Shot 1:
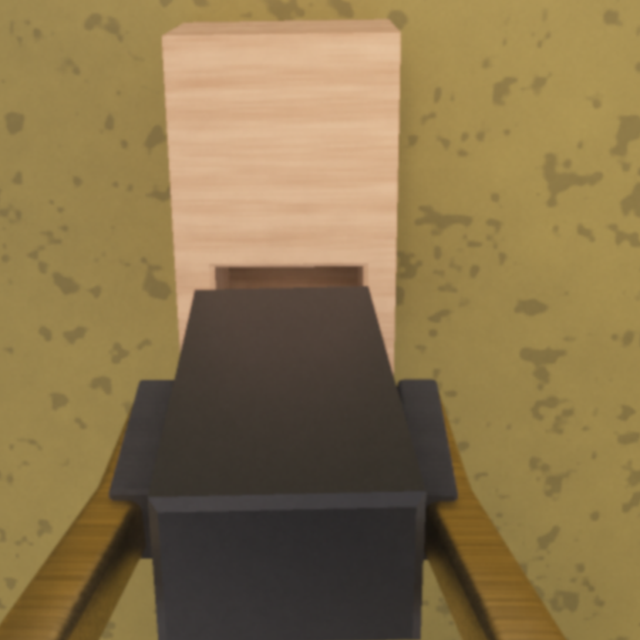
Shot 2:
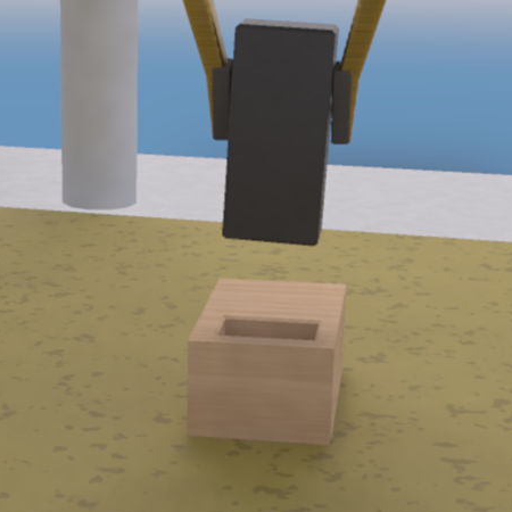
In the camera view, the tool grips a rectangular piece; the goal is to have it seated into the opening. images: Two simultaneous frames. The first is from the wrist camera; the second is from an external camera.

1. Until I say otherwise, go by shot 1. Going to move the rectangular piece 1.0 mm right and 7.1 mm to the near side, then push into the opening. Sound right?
Not yet. That move goes the wrong way. Tilt the rectangular piece's tail end 3 degrees left, pivoting on its tip. Move the rectangular piece 1.0 mm right and 7.1 mm to the far side. Then slide it straight in.
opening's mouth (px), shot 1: x=289, y=313
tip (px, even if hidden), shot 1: x=282, y=337
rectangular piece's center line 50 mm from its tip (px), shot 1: x=286, y=486
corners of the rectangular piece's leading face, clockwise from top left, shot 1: x=202, y=293, x=361, y=290, x=360, y=380, x=206, y=383
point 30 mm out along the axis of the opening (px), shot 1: x=284, y=374
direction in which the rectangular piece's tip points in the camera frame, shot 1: [-0.01, -0.32, 0.95]
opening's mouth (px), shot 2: x=268, y=327
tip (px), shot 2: x=272, y=236
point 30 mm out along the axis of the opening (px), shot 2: x=271, y=239
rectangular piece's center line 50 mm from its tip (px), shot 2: x=283, y=84
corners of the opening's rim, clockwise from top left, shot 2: x=225, y=316, x=318, y=321, x=314, y=339, x=216, y=334
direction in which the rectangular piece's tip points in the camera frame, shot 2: [-0.05, 0.95, 0.30]
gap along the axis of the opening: 29.4 mm
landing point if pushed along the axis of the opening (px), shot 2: x=269, y=321
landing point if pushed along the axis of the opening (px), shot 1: x=287, y=282
